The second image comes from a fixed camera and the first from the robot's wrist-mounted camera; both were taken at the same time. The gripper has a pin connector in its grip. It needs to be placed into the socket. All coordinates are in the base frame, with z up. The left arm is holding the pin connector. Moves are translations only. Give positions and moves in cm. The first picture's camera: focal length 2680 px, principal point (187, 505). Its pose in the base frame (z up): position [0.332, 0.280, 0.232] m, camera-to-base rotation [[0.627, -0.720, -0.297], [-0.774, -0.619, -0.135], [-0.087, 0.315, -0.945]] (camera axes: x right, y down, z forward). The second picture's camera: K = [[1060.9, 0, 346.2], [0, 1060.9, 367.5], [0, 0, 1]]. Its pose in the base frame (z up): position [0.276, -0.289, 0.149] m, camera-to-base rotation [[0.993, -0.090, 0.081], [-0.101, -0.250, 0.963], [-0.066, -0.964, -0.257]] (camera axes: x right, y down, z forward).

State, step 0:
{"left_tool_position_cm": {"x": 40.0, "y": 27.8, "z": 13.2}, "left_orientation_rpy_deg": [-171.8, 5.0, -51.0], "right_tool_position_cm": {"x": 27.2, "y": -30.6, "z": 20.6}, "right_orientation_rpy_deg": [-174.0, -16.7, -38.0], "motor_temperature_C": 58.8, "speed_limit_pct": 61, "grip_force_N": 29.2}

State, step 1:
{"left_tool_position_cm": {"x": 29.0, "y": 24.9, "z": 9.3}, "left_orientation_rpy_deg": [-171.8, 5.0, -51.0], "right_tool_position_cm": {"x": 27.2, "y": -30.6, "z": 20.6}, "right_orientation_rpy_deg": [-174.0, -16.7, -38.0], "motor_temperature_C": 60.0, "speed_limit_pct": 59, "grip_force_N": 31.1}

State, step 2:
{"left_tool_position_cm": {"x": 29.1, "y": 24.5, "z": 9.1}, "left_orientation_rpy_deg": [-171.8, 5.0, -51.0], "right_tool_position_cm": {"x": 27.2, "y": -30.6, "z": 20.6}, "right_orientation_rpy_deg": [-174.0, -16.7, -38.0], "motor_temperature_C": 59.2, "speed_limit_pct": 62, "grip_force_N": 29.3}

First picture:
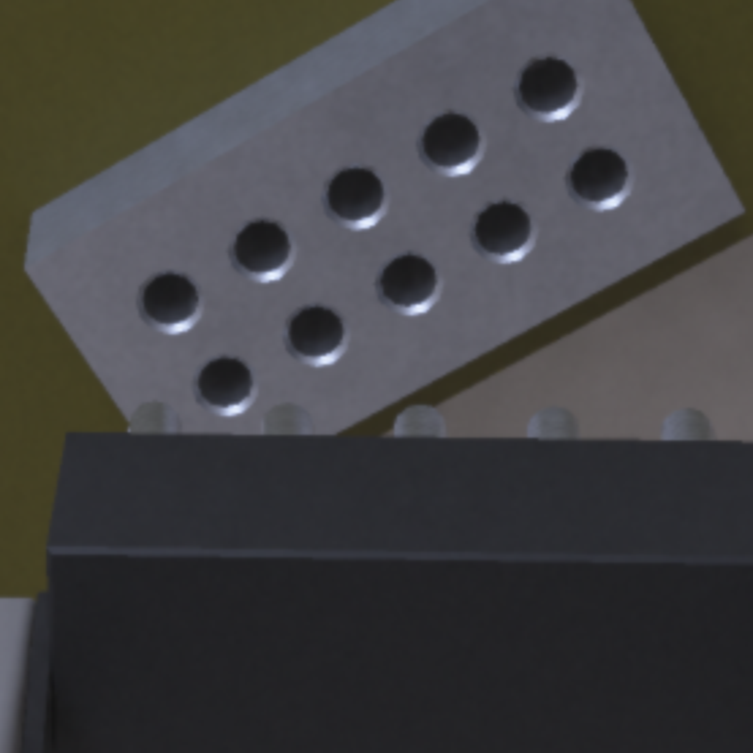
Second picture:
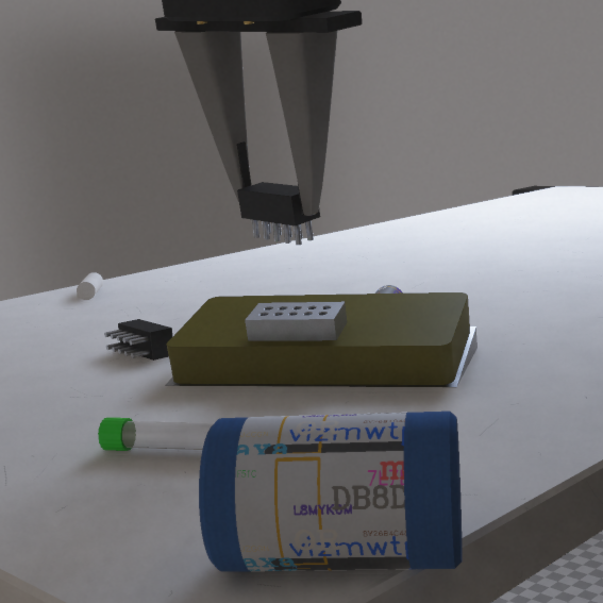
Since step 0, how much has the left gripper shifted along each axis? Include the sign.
{"x": -10.9, "y": -3.3, "z": -4.1}
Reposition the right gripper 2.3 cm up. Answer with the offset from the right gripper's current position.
{"x": 0.0, "y": 0.0, "z": 2.3}
